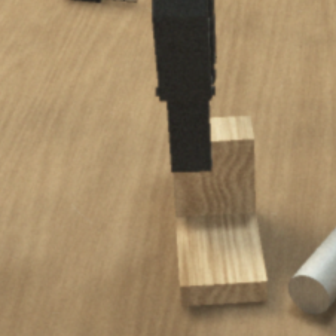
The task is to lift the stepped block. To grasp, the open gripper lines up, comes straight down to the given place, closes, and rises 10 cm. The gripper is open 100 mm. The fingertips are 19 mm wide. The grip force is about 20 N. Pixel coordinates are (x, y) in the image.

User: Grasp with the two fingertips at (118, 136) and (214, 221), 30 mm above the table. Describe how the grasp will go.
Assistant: It slips out as the fingers close.
